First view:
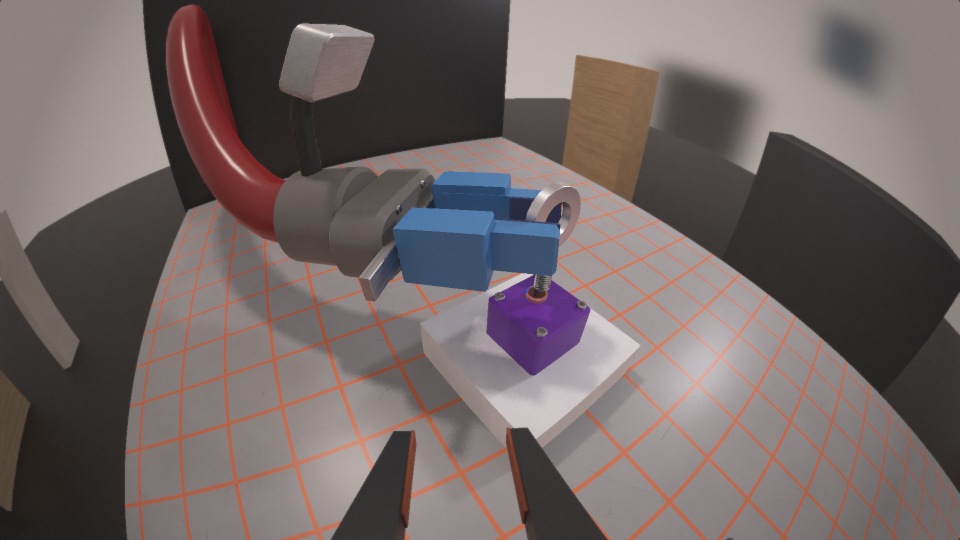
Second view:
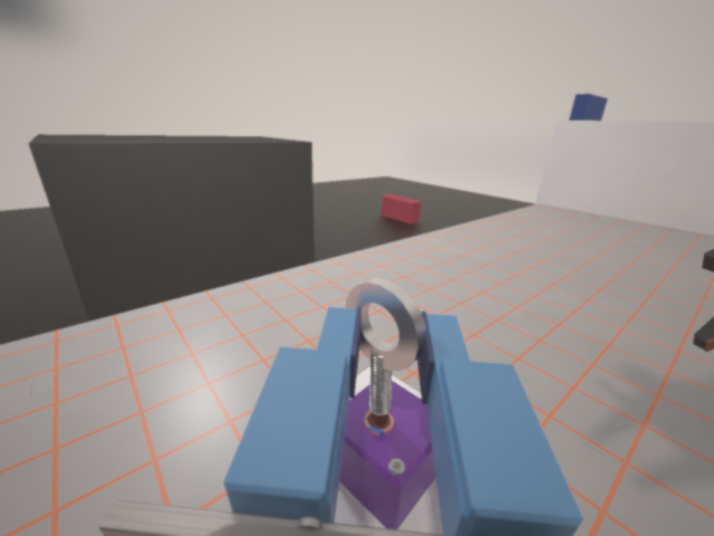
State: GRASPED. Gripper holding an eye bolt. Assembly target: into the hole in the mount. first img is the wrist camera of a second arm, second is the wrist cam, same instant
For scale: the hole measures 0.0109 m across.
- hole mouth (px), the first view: [536, 292]
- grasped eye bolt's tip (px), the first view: [541, 286]
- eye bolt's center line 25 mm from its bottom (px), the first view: [548, 251]
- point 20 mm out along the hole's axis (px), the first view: [541, 266]
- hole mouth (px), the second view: [379, 419]
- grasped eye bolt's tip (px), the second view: [379, 407]
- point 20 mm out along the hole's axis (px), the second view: [381, 386]
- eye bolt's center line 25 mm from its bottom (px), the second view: [381, 365]
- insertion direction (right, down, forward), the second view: [-0.03, 0.92, 0.40]
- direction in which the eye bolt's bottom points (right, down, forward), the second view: [0.00, 0.92, 0.39]
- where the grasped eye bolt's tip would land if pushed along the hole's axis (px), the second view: [379, 415]
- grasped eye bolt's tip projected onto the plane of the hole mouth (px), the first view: [540, 293]

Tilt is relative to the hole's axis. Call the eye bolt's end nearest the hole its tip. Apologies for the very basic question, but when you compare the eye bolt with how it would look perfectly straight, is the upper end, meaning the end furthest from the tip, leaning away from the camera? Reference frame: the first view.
Yes

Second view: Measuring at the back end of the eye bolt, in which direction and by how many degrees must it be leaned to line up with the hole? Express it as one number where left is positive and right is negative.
-2°

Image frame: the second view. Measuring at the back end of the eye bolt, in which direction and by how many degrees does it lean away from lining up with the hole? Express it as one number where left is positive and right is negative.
+2°
